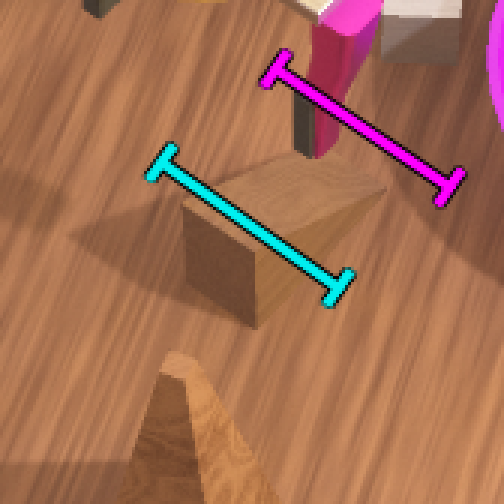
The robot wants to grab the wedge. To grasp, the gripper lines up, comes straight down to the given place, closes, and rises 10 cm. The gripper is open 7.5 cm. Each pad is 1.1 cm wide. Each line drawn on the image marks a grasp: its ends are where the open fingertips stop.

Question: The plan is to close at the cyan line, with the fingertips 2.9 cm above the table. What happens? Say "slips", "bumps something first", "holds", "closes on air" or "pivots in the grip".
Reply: holds
